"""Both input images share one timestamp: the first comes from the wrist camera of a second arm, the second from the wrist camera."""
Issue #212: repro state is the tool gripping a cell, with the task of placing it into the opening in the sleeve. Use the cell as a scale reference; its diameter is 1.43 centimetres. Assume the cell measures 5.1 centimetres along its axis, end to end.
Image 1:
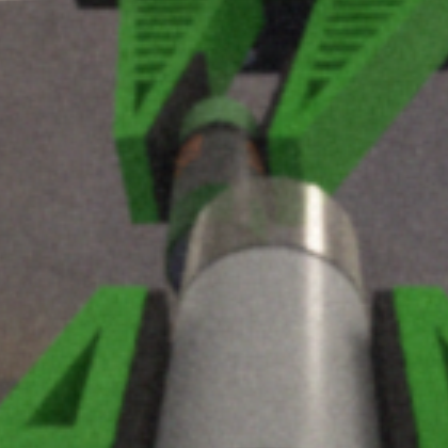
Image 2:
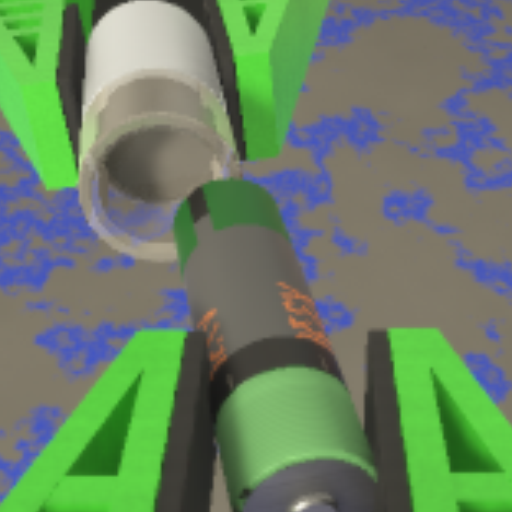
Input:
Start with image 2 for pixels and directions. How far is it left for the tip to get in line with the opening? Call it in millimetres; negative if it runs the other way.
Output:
8
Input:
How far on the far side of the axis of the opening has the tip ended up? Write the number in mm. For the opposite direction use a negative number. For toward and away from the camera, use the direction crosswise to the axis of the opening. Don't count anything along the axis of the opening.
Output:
4
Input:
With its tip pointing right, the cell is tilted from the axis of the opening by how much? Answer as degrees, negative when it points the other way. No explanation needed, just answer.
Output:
-3
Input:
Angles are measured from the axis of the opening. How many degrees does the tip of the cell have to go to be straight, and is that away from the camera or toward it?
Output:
4°, away from the camera
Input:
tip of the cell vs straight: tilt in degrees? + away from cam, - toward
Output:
-4°
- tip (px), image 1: [217, 266]
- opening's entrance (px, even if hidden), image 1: [273, 251]
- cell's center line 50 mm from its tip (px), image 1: [220, 135]
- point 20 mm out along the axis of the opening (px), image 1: [275, 181]
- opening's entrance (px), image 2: [162, 192]
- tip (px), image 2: [227, 224]
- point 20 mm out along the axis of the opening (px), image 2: [169, 271]
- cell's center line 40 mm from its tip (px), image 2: [288, 434]
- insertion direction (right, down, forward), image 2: [-0.16, -0.58, 0.80]
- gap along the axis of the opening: 3 mm
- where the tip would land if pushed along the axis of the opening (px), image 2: [224, 213]
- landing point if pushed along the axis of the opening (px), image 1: [215, 280]
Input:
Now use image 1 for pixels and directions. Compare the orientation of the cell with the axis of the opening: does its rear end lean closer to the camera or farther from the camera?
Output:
farther
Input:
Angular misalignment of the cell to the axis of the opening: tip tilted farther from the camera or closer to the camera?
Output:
closer
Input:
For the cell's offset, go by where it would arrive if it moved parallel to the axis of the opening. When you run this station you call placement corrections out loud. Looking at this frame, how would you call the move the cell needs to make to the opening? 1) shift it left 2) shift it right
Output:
2
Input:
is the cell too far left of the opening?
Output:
yes
